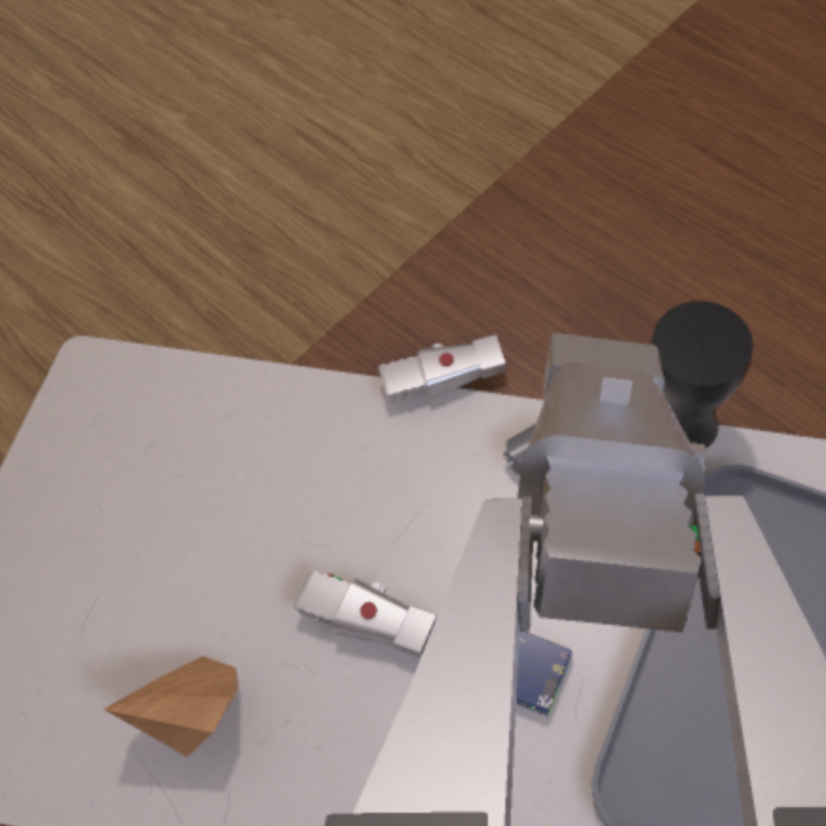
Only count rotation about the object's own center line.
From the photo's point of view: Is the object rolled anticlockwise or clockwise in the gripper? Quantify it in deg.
8.9 degrees clockwise
